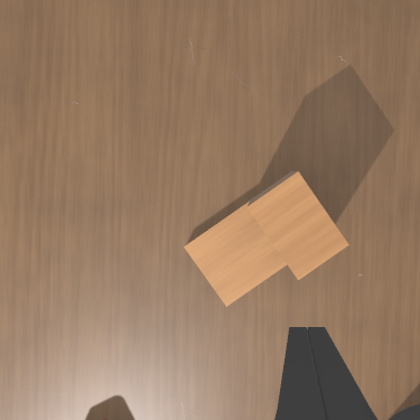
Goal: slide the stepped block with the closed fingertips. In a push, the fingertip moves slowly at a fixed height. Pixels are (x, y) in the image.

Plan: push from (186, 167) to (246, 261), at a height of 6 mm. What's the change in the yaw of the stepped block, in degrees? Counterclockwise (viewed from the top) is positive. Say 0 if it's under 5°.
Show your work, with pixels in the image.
In the image, it goes mostly down.
The center of mass is at (281, 227). Projected to the push's height, it's at (280, 223).
The push's line passes left of the center of mass.
Pushing down, left of the center of mass, turns it counterclockwise.
Answer: 40
